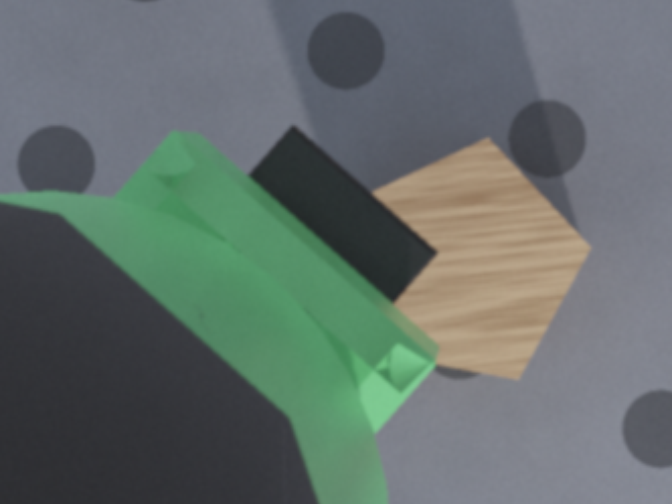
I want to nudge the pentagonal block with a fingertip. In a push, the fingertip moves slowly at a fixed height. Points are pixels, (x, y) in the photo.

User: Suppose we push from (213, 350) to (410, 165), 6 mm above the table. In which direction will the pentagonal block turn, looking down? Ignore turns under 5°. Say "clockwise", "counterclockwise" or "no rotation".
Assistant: clockwise
